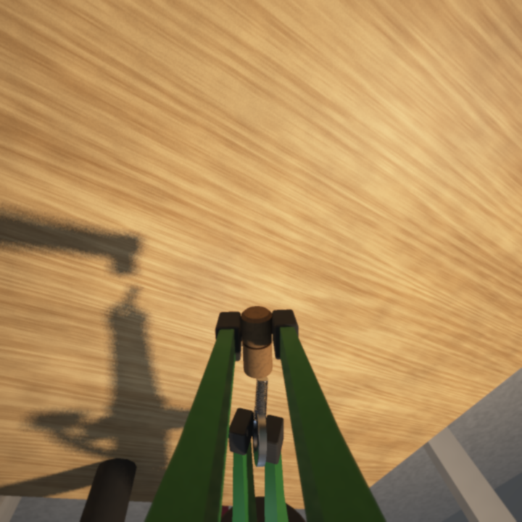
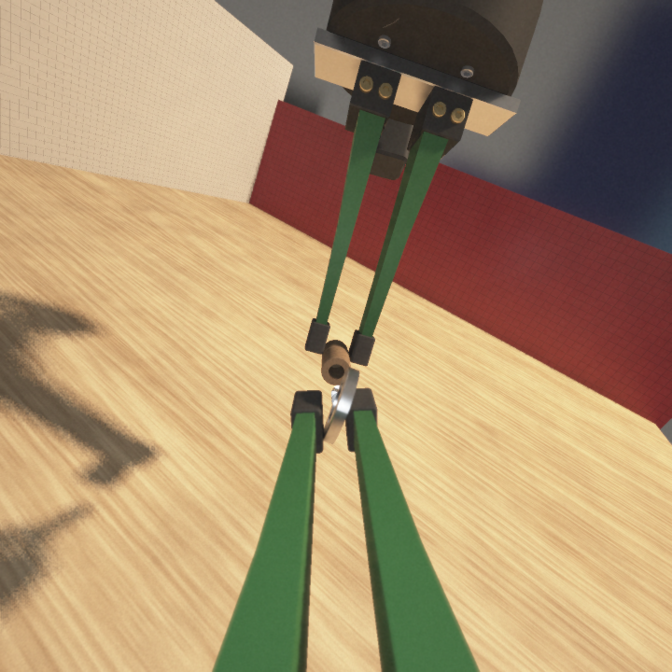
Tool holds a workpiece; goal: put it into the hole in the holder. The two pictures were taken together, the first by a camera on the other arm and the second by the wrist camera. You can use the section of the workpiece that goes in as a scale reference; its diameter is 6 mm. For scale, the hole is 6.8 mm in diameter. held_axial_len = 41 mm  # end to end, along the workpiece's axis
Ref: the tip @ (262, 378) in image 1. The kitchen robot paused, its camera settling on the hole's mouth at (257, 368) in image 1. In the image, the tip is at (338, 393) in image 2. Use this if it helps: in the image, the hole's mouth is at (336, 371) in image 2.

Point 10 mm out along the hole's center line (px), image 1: (258, 386)
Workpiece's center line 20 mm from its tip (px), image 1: (259, 418)
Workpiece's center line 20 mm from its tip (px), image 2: (339, 400)
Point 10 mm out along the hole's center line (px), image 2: (337, 380)
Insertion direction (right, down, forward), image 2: [-0.02, -0.26, 0.97]
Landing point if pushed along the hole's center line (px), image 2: (337, 383)
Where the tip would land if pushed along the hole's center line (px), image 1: (262, 361)
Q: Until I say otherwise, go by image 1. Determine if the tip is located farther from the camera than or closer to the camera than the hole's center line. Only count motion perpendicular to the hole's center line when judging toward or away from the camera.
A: Farther
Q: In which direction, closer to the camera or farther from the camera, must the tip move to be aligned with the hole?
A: Closer
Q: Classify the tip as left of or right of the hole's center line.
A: Right
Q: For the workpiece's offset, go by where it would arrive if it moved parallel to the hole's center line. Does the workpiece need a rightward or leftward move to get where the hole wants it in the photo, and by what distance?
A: Leftward, 2.0 mm
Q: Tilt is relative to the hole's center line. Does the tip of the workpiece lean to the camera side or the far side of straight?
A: It leans to the far side, by 16°.
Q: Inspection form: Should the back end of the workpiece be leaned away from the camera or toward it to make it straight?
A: The back end should be leaned 16° away from the camera.
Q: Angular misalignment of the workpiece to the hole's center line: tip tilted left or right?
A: Right
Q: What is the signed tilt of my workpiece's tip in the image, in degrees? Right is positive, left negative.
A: 5°
